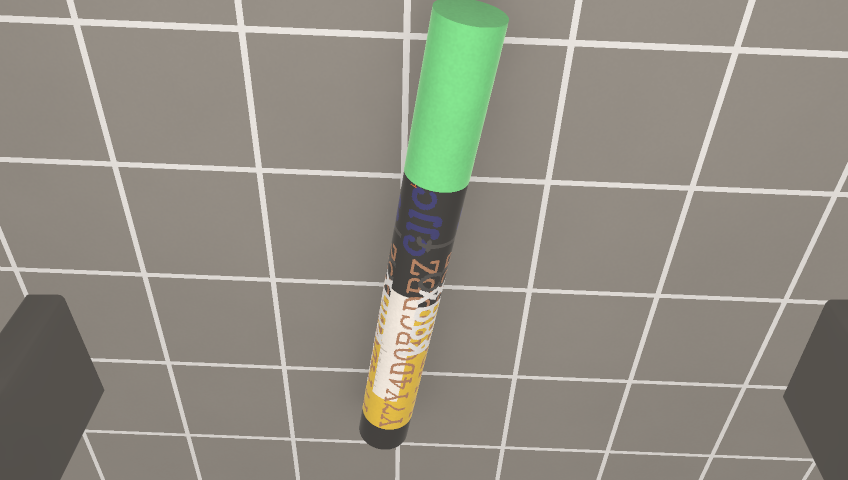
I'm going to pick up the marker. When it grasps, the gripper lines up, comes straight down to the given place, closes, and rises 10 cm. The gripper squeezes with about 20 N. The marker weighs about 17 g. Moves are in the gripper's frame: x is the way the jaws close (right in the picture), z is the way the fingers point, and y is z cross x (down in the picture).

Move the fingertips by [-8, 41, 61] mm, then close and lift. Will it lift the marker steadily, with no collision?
No.

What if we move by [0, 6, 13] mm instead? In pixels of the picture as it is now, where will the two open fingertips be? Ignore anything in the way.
[127, 313] and [759, 318]

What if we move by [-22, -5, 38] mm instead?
[45, 184] and [611, 185]
